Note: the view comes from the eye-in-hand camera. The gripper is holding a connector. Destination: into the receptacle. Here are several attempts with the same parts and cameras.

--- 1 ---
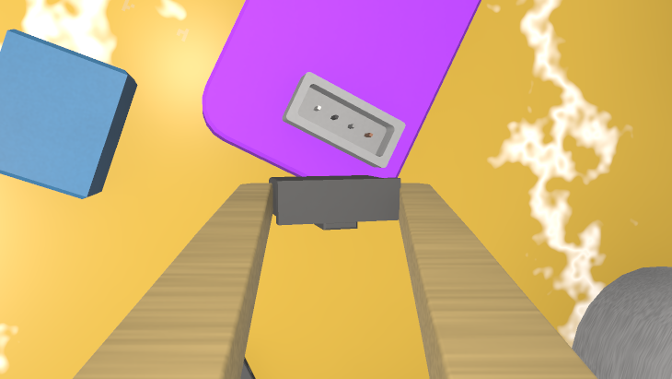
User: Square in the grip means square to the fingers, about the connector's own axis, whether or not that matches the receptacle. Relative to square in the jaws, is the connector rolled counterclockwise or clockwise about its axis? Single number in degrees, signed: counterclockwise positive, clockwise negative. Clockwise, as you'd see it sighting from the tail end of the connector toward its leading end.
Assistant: 0
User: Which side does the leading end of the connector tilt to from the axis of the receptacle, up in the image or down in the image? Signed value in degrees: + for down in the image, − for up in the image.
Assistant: -1
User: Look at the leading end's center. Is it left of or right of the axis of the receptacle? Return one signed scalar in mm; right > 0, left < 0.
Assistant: -7.9
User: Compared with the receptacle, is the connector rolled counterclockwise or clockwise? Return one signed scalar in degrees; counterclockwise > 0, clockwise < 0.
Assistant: 27
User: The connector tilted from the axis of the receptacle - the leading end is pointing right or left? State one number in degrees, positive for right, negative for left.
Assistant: -3
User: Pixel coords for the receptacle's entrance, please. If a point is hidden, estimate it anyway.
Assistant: x=347, y=121
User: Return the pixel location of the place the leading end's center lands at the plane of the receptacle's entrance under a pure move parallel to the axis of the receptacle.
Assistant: x=310, y=190
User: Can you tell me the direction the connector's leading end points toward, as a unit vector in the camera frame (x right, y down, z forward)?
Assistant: [-0.27, -0.13, 0.95]

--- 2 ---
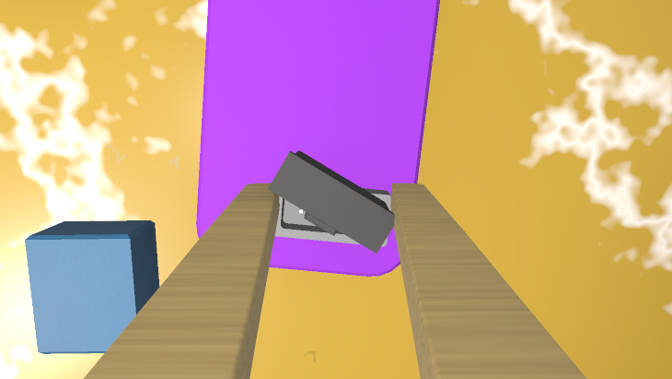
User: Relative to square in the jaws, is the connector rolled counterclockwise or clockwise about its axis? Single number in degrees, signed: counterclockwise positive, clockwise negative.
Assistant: -31
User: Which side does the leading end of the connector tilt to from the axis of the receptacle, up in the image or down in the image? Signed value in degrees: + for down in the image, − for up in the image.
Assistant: 0
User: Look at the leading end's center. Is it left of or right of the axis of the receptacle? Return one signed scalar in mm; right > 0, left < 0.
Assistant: 0.5
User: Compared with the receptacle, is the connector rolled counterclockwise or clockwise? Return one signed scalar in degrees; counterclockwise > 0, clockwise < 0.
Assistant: -26
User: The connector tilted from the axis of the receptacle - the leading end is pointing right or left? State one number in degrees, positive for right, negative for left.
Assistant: 0
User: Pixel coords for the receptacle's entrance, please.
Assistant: x=331, y=215
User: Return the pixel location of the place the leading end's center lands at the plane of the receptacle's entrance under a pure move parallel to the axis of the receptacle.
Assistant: x=334, y=187
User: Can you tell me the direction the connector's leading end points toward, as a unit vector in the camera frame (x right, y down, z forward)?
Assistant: [0.00, -0.19, 0.98]

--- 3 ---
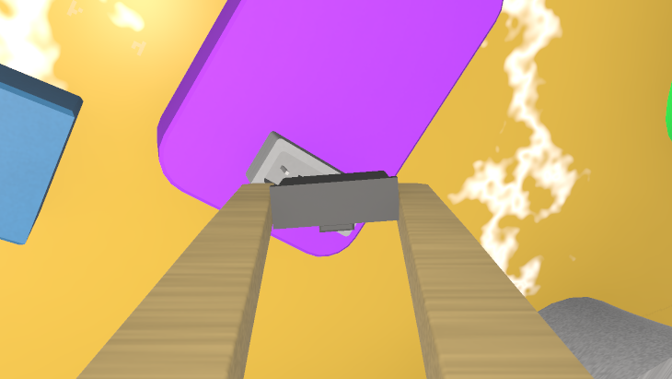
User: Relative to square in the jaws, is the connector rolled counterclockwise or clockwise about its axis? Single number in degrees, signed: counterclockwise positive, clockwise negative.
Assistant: 4
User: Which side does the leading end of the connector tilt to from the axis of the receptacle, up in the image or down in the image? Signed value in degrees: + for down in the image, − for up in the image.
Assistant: 10
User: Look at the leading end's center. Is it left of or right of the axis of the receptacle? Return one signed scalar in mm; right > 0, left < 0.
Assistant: 2.6
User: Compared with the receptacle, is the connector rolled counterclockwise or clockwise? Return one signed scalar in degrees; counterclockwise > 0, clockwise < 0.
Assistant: 37
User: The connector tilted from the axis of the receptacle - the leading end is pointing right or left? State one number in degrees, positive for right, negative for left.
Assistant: 17
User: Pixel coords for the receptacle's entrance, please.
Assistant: x=315, y=190
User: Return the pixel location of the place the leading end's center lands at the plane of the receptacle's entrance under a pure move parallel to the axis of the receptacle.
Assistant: x=327, y=184
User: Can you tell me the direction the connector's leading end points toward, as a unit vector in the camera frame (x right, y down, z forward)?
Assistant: [0.00, -0.19, 0.98]

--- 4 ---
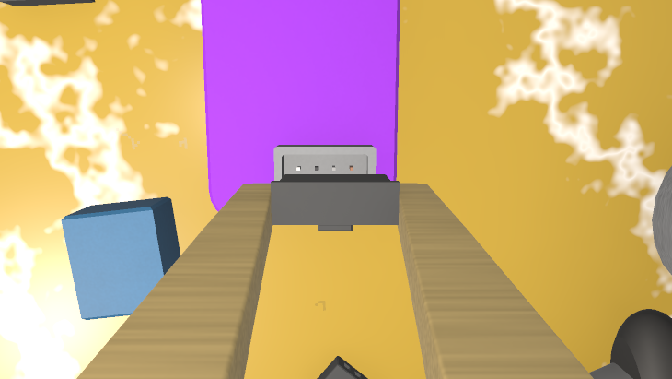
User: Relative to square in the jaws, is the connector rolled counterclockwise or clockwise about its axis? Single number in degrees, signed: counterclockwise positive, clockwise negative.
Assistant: 0
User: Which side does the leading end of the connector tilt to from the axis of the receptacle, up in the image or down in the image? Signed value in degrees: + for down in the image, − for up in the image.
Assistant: 0
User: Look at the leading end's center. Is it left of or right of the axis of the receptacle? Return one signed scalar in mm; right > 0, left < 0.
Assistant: 2.0
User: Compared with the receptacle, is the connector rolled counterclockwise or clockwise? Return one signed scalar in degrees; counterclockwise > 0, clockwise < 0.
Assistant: 0
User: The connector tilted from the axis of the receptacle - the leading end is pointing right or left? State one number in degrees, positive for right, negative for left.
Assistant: 1
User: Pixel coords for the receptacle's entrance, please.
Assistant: x=325, y=169
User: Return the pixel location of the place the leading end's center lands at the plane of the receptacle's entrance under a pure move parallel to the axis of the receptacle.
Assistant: x=333, y=175
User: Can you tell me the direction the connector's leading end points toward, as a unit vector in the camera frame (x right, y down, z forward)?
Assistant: [0.00, -0.19, 0.98]

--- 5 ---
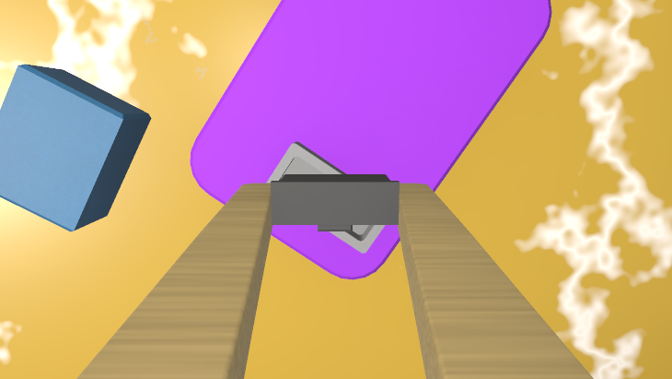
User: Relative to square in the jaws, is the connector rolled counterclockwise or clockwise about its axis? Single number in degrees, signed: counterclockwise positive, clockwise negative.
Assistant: 0
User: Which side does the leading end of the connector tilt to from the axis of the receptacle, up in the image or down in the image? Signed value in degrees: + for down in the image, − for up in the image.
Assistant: 0
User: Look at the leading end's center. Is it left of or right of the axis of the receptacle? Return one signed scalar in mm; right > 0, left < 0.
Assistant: 1.1
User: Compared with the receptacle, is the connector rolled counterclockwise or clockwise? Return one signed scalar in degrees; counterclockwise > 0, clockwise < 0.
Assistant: 34
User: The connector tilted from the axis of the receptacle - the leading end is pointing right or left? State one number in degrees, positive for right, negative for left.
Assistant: -1
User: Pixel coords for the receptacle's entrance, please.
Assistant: x=329, y=199
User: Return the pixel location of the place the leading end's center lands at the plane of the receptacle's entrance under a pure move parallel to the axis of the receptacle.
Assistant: x=335, y=190
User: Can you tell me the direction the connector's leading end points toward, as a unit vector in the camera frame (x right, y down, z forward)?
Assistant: [0.00, -0.19, 0.98]

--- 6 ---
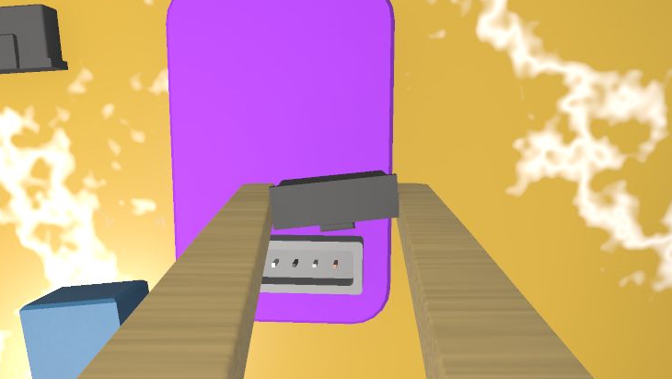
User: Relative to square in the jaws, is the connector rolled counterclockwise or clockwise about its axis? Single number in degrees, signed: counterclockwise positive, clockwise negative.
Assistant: 6
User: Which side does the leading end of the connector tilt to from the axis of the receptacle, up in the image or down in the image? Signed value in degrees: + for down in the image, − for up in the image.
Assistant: 0
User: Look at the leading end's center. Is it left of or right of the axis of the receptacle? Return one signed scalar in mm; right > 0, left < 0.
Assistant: 6.4
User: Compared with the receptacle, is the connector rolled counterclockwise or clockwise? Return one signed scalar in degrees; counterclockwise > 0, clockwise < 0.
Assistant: 6
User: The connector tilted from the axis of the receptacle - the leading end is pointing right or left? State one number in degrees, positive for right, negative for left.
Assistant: -6
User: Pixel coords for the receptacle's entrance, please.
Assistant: x=303, y=267
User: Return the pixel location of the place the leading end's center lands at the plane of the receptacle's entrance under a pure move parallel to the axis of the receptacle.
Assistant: x=334, y=190
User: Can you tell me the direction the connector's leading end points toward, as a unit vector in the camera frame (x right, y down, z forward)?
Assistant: [-0.02, -0.16, 0.99]
